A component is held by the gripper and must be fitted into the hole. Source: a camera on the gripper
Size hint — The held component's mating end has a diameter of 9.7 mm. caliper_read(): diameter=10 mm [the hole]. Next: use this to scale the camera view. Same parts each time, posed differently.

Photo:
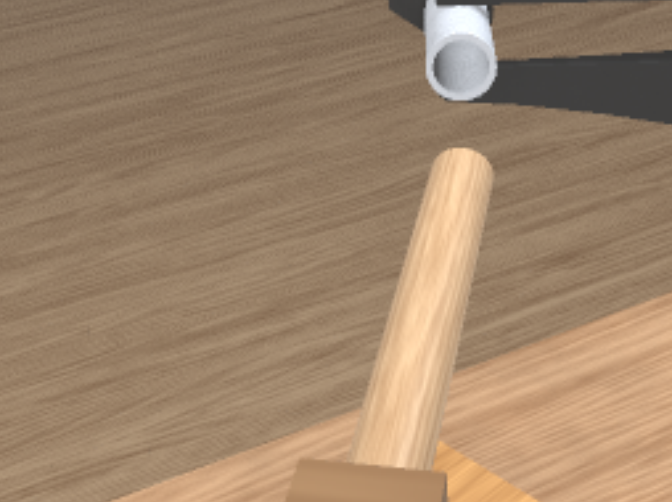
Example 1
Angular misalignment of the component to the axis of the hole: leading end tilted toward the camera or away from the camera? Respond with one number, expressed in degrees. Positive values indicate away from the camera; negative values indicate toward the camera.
-10

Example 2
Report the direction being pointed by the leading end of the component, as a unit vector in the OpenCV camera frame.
[0.17, -0.51, 0.85]

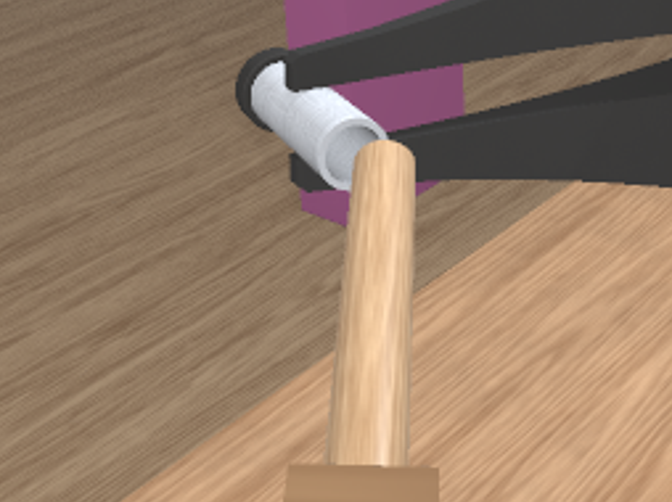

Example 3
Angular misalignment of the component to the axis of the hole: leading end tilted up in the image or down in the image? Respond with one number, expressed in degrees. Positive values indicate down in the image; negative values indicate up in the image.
-13

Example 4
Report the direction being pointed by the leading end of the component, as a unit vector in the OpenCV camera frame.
[0.01, -0.52, 0.85]

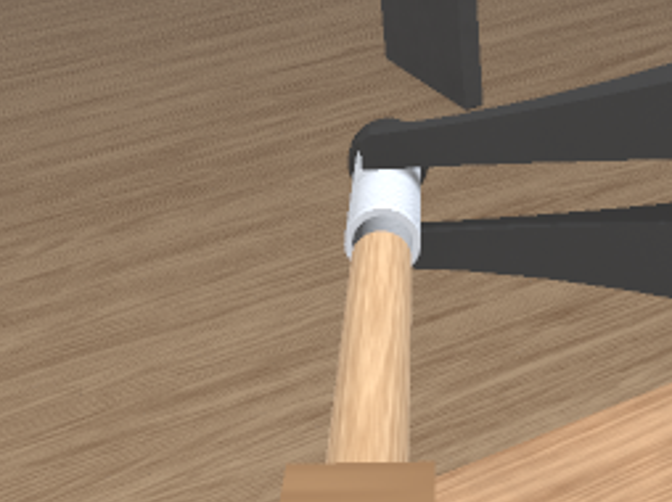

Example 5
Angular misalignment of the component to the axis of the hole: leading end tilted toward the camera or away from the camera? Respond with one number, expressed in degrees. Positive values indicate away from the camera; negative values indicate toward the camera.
0

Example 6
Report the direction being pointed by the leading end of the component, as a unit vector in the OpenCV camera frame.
[0.00, -0.32, 0.95]

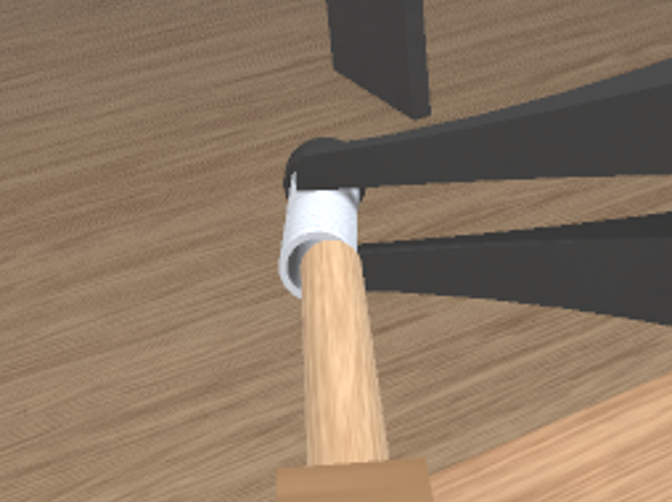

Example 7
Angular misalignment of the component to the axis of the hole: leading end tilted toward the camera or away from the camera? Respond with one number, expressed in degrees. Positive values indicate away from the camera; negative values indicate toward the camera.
1

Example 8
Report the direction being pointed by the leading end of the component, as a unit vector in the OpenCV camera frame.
[-0.10, -0.30, 0.95]

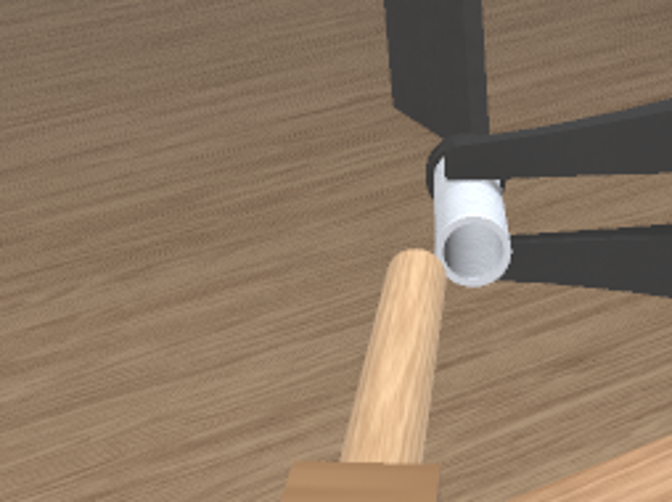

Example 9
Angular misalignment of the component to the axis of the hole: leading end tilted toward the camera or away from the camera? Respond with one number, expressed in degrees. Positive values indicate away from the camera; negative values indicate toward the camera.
0

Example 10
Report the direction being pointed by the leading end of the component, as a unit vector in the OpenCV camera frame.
[0.07, -0.28, 0.96]

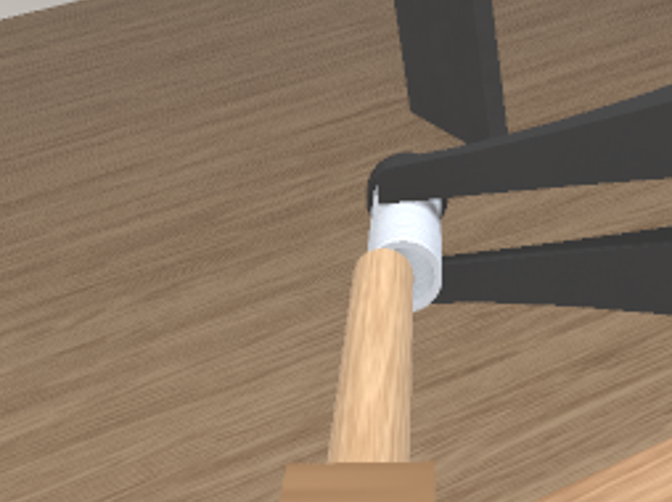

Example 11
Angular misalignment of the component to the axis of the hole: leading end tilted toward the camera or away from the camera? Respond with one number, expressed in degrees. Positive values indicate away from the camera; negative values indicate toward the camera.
0

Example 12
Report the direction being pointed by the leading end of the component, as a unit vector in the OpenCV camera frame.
[0.01, -0.28, 0.96]

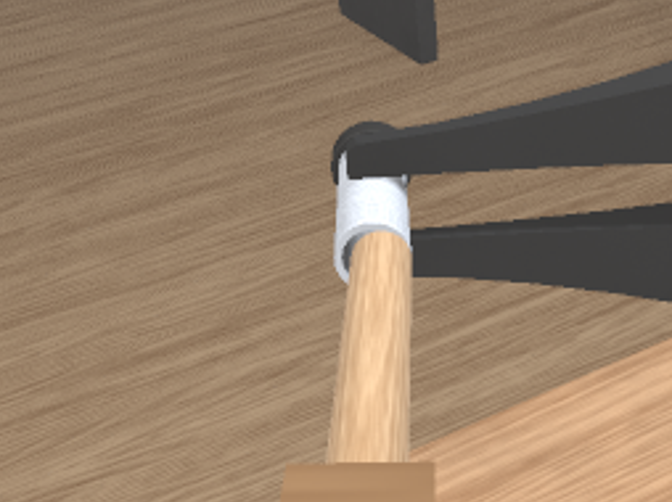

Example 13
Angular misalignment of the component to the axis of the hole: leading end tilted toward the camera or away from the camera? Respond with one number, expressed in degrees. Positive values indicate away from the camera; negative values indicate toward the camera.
2

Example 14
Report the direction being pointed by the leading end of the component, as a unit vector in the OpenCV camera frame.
[0.00, -0.32, 0.95]

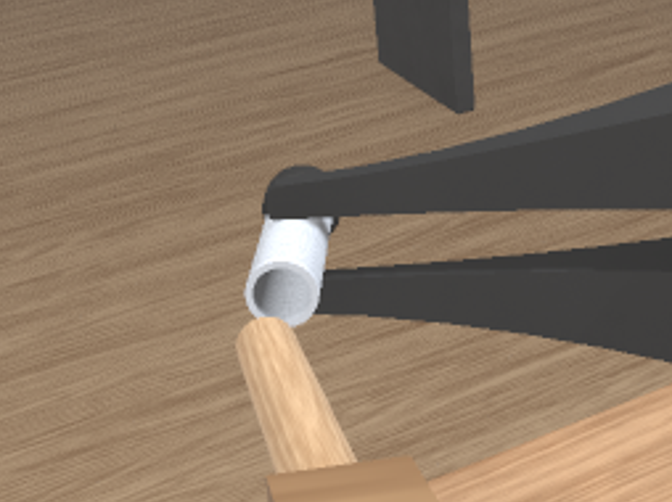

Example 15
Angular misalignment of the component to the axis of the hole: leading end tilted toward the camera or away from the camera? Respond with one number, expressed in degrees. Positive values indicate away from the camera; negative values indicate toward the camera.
14

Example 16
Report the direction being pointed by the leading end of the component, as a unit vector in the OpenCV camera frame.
[-0.24, -0.13, 0.96]
